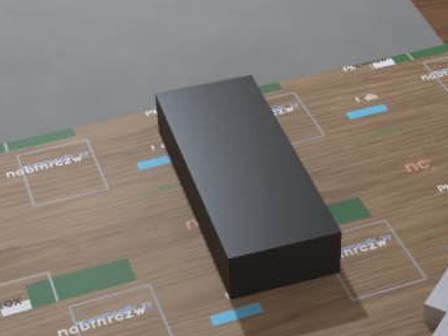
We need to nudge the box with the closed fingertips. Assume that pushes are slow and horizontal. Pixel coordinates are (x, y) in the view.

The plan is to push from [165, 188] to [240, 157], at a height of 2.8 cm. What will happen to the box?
It slides, and turns clockwise by about 15° (seen from above).
